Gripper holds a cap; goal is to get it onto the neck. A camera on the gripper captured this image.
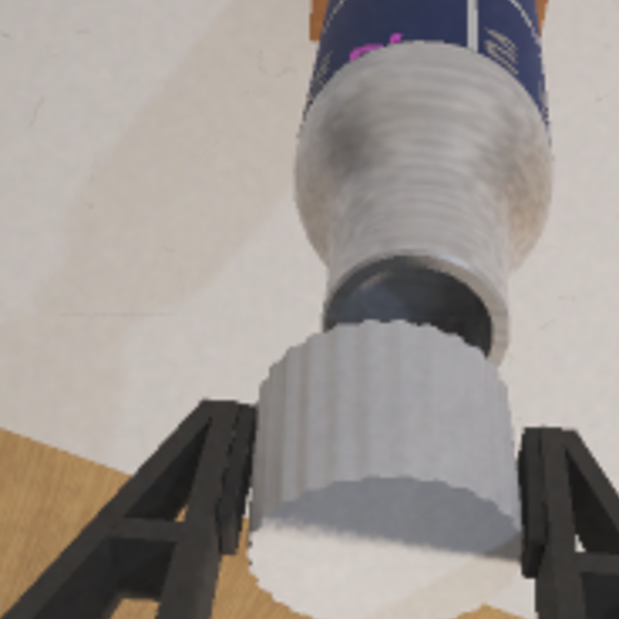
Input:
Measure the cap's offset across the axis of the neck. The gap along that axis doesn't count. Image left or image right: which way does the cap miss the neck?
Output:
Image left
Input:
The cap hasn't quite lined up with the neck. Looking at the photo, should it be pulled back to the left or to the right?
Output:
It should be pulled back to the right.
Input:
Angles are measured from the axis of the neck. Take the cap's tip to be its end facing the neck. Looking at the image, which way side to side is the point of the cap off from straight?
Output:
Left
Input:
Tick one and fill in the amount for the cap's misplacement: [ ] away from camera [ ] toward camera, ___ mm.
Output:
Away from camera, 3 mm
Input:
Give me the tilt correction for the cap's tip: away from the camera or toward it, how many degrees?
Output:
Away from the camera, 8°
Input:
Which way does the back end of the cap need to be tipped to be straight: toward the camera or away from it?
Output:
The back end needs to be tipped toward the camera.
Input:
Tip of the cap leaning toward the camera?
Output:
Yes
